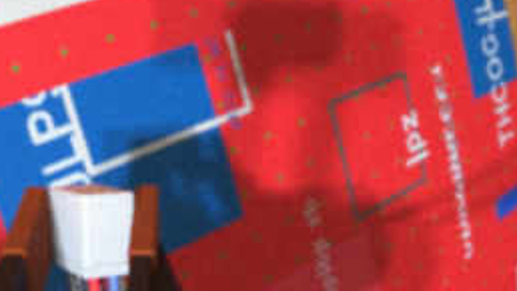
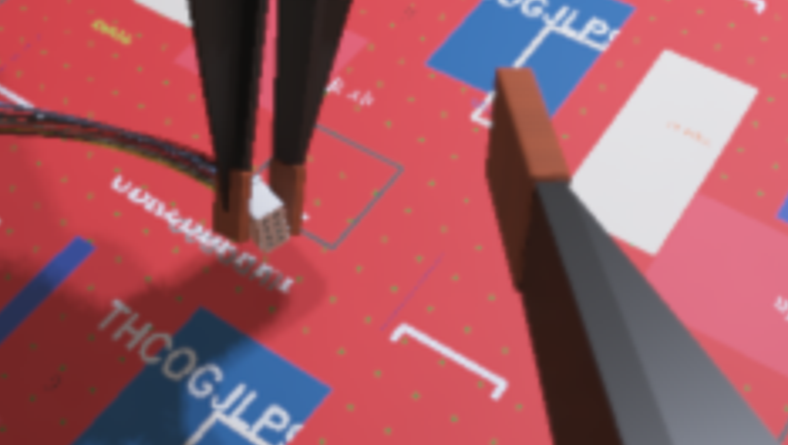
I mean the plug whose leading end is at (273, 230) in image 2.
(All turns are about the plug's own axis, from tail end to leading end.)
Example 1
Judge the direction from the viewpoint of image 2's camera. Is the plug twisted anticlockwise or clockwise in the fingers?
Anticlockwise
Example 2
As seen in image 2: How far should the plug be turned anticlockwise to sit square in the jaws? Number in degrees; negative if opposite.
-31
